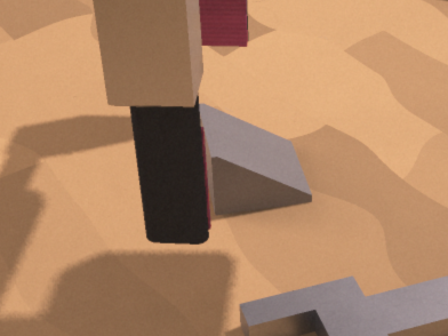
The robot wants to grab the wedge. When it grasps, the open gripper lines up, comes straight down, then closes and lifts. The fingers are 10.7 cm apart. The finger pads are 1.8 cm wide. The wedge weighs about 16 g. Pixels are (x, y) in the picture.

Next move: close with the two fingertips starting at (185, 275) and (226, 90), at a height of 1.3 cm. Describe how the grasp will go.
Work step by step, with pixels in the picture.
Way in: clear.
The fingers overlap it by 1.2 cm from their tips.
Width at the pads: 3.7 cm
Once gripped, the pads press on it about 10° from head-on.
Weight: about 16 g
Center of mass: (242, 162), 1.0 cm horizontally from the middle of where it's gripped
The pads can hold that.
Answer: It's held firmly, and lifts cleanly.
